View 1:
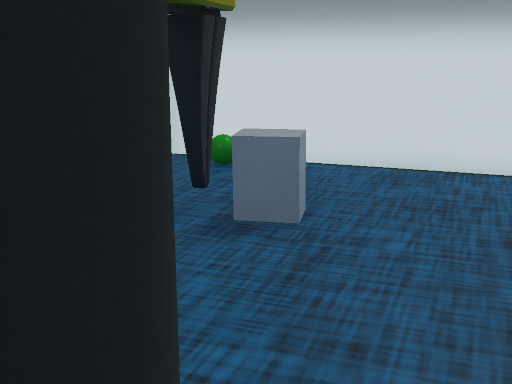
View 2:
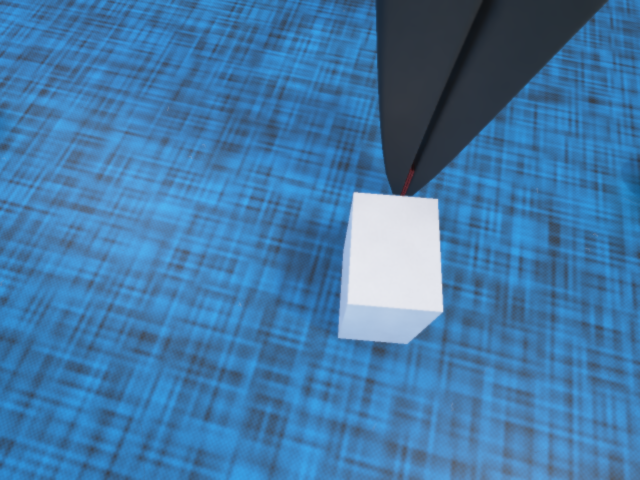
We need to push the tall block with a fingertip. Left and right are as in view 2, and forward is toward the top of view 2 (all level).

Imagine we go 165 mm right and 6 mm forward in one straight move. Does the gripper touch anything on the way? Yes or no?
Yes
